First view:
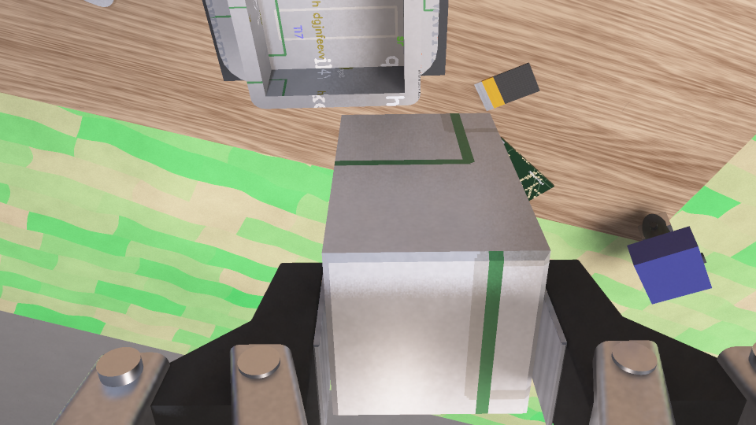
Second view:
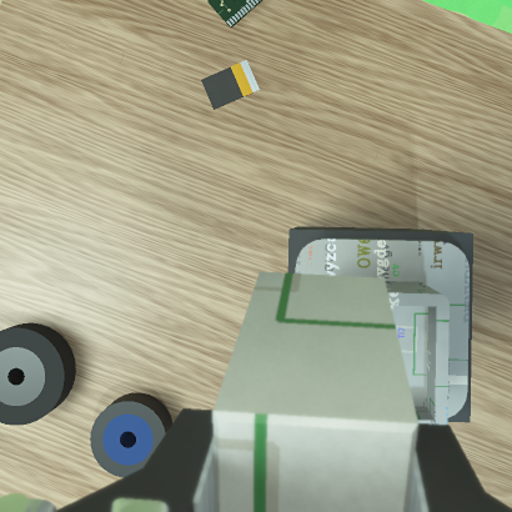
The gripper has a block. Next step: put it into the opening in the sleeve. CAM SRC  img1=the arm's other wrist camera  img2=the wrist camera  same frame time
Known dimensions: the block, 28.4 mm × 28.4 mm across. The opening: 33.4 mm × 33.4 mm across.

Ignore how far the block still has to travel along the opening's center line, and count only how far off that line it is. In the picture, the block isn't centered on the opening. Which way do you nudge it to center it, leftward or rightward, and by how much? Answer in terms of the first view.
Leftward, 19 mm
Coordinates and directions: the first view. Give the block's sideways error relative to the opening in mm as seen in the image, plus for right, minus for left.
+19 mm
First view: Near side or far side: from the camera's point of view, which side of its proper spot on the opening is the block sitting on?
Far side
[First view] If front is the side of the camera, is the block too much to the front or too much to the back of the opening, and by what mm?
Too much to the back, 14 mm.
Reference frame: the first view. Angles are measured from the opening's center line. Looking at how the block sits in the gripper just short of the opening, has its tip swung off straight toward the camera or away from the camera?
Its tip has swung 18° away from the camera.
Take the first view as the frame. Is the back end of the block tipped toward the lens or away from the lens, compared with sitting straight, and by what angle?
Toward the lens, 18°
